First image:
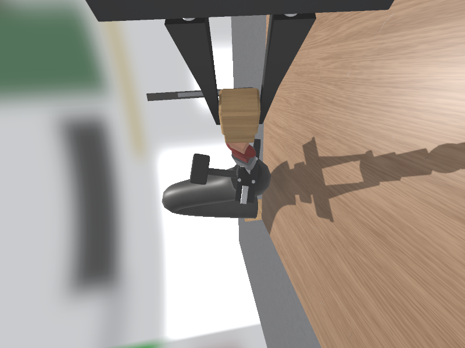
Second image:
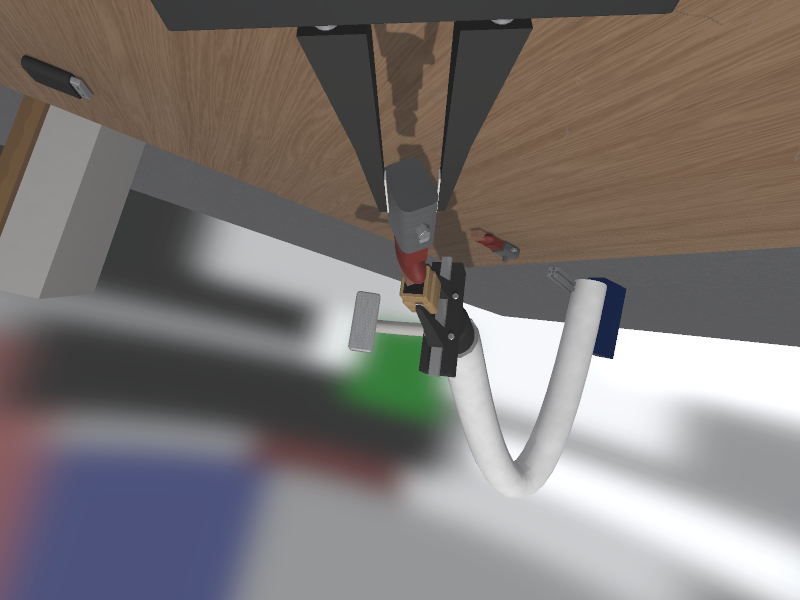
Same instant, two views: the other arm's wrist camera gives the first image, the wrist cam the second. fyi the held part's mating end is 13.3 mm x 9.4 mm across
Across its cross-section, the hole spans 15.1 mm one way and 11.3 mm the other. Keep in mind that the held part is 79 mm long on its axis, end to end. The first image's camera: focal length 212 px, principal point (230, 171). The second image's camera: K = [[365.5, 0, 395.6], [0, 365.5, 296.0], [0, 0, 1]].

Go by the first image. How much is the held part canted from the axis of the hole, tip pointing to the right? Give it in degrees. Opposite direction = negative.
-5.9

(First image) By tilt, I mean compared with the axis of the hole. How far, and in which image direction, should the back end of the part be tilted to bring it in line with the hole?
5.9° to the left

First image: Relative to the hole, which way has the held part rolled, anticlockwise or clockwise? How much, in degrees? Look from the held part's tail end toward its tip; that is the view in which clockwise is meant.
30.1° anticlockwise

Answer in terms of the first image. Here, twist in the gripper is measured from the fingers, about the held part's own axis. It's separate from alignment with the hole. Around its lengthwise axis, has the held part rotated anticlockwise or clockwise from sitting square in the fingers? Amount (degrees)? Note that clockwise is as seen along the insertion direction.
21.4° anticlockwise

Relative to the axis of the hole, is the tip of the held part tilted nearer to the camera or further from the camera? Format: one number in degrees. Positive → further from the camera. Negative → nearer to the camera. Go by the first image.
-13.1

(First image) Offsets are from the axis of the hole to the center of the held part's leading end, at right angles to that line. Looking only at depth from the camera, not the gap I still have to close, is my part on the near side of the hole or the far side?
It's on the far side.

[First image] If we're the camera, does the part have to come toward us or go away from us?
toward us
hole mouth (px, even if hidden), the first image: (239, 132)
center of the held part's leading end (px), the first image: (238, 141)
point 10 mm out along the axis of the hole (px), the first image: (239, 139)
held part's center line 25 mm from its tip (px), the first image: (241, 149)
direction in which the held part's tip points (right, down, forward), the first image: [-0.14, -0.15, -0.98]
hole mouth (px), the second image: (414, 280)
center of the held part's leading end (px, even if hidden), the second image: (410, 273)
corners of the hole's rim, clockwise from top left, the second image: (407, 269), (424, 269), (421, 293), (403, 292)
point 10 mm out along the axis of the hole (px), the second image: (410, 275)
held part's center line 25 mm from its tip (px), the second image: (410, 253)
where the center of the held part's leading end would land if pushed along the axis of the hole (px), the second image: (416, 282)
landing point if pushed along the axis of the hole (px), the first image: (238, 131)
